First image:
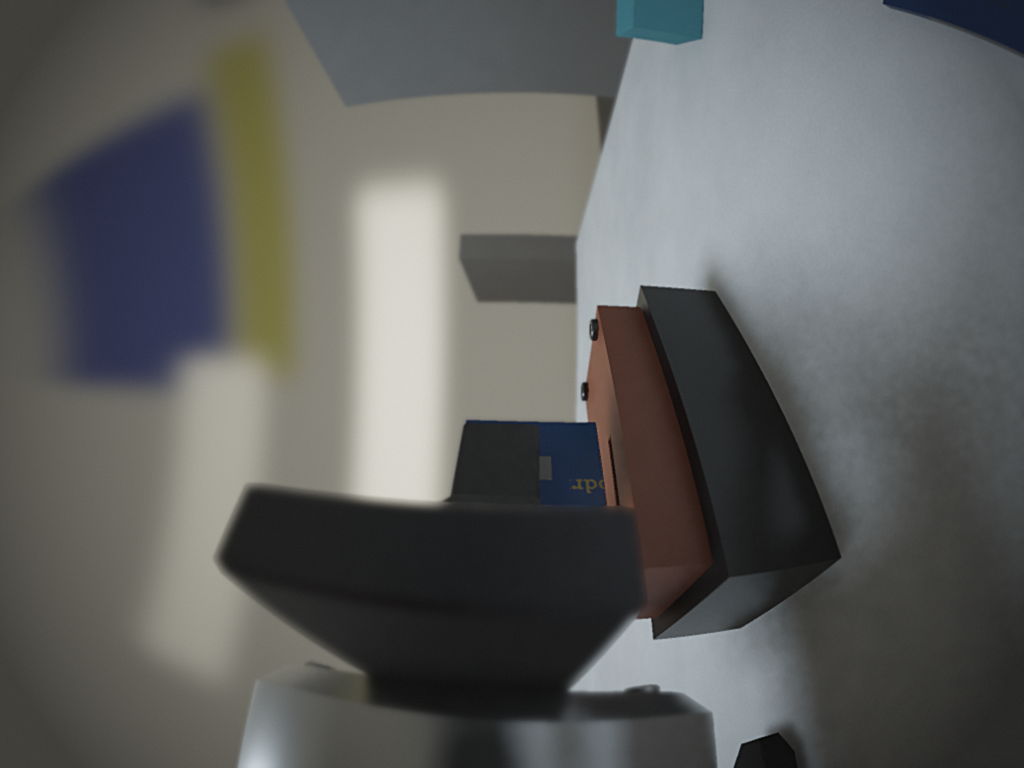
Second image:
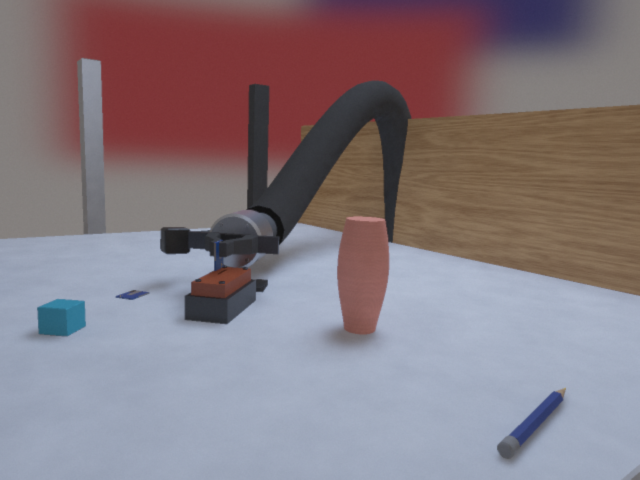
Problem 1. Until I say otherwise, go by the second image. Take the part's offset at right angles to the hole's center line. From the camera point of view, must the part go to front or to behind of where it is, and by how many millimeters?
To behind, 0.6 mm
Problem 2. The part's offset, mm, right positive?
-3.8 mm
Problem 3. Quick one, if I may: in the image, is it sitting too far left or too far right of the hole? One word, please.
left
